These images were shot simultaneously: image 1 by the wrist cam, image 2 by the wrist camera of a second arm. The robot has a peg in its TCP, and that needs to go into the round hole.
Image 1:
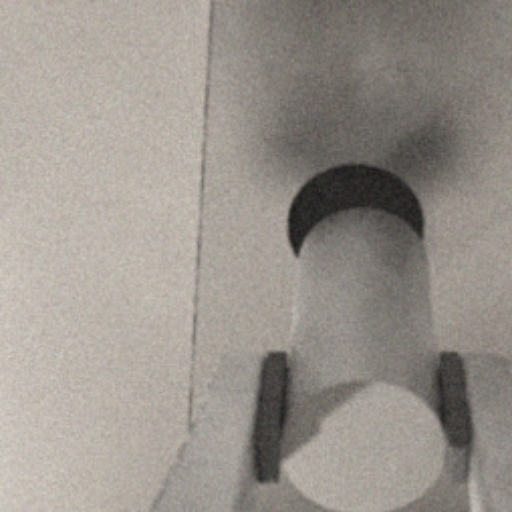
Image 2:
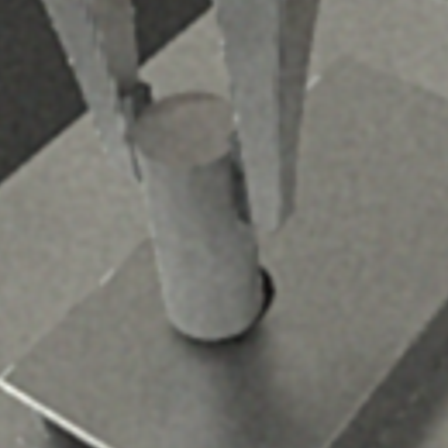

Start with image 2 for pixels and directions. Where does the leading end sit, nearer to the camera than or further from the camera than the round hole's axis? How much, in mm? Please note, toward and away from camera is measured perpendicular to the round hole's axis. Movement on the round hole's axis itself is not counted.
4 mm nearer
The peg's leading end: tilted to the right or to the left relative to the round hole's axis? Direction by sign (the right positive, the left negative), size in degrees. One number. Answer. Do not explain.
0
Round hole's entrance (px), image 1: (355, 227)
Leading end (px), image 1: (362, 266)
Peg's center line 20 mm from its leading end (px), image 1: (362, 338)
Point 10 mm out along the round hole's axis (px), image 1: (355, 259)
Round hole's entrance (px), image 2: (224, 292)
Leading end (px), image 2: (214, 301)
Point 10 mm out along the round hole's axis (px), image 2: (219, 258)
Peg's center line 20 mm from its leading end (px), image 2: (203, 228)
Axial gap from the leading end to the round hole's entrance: 3 mm
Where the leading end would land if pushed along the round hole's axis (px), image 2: (216, 311)
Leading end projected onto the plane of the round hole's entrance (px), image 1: (362, 256)
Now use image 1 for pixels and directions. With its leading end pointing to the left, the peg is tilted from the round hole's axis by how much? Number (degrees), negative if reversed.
0
